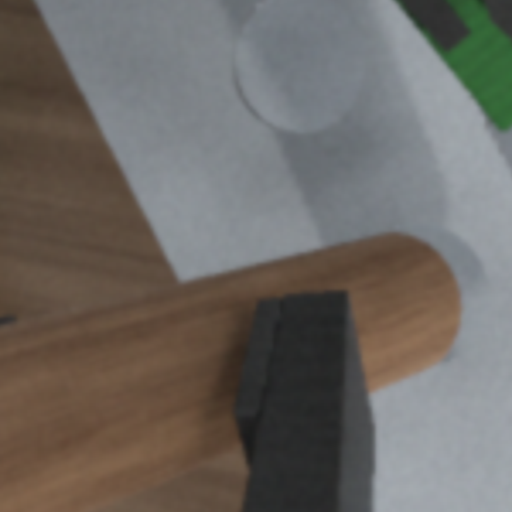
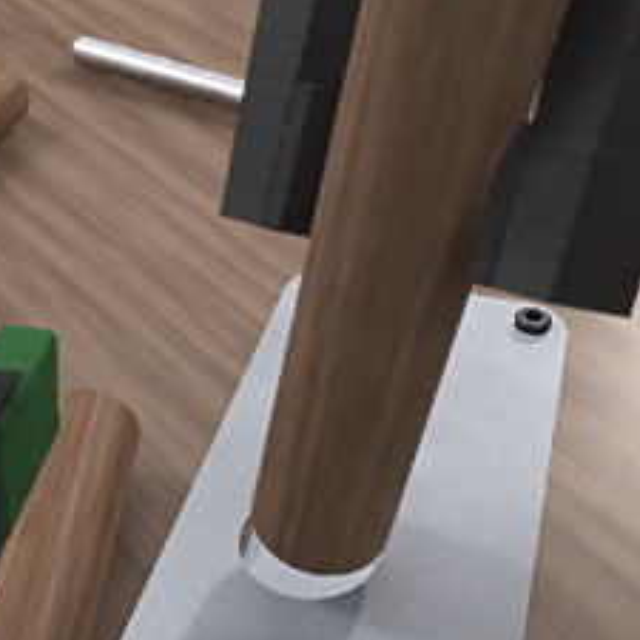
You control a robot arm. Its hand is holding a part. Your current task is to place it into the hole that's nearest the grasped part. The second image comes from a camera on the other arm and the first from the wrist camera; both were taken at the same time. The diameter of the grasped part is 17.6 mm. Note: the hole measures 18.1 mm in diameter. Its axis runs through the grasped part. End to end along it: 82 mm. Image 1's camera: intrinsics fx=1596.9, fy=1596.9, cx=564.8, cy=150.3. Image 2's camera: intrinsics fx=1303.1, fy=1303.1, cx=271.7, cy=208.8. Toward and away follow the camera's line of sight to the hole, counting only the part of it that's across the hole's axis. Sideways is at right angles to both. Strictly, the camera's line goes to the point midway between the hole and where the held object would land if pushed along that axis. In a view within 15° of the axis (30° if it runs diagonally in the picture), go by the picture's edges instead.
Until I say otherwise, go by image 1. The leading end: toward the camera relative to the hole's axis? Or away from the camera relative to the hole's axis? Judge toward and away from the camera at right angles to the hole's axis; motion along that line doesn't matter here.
away
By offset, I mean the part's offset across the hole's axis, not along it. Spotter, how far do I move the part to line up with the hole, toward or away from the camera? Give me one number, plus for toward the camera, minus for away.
+1.4 mm
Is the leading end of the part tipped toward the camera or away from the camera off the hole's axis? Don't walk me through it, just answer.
toward
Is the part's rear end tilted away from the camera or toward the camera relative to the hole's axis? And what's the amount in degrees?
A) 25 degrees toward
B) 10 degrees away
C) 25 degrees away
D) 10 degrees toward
B
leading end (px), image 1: (396, 303)
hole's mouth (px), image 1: (419, 294)
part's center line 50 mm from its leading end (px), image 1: (143, 387)
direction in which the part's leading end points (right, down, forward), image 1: [0.38, -0.07, 0.92]
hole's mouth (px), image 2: (309, 542)
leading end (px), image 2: (320, 516)
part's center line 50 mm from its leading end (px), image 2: (406, 207)
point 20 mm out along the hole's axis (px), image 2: (313, 424)
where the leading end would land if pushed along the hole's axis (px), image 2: (319, 546)
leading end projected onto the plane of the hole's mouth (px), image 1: (409, 298)
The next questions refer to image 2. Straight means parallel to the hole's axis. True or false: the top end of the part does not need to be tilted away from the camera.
False
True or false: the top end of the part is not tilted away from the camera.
True
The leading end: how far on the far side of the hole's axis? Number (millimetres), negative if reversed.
-0.5
